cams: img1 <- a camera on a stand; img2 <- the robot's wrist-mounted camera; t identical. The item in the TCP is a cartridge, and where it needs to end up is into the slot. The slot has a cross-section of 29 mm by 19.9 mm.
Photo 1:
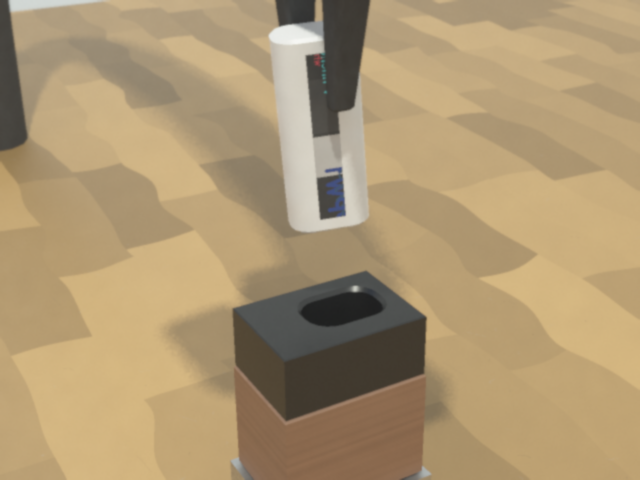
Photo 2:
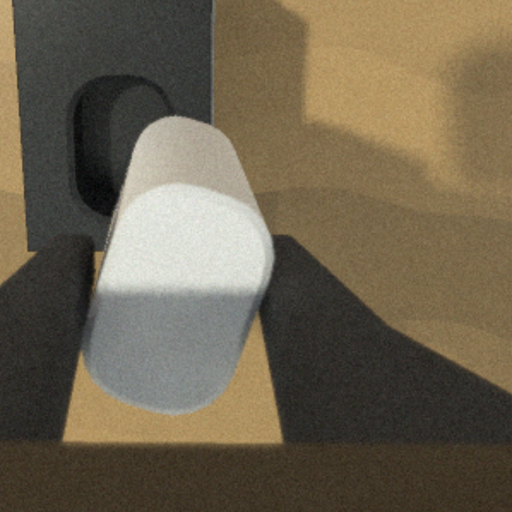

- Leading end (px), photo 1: (328, 219)
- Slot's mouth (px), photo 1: (342, 305)
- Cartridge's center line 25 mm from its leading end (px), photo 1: (323, 153)
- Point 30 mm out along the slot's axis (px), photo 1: (342, 229)
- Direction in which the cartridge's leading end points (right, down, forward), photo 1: [0.08, 0.88, 0.47]
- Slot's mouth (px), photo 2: (121, 152)
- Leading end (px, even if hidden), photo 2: (174, 194)
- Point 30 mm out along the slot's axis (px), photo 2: (113, 190)
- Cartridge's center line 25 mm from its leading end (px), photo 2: (174, 224)
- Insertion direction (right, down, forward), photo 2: [0.01, -0.36, 0.93]
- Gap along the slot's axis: 29.2 mm
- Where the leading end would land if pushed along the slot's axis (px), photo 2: (174, 156)
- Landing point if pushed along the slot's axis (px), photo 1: (329, 291)
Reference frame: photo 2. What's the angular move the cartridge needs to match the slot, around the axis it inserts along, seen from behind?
19 degrees counterclockwise
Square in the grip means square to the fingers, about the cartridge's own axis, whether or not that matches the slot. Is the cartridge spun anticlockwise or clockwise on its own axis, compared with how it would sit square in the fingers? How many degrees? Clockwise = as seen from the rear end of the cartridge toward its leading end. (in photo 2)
Clockwise, 18 deg
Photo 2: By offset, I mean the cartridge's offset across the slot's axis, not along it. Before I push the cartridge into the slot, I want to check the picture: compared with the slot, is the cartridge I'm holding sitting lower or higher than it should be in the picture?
lower
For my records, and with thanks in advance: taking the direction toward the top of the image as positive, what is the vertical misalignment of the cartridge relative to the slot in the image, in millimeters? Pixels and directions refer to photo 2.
-1.0 mm
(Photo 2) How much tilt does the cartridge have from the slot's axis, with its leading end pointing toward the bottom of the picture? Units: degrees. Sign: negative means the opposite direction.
4
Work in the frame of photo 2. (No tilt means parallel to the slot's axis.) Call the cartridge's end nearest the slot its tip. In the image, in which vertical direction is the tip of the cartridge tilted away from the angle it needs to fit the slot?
Down
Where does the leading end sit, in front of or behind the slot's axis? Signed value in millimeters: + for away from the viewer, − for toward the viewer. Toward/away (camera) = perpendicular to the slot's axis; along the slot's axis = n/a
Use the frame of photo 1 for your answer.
10.0
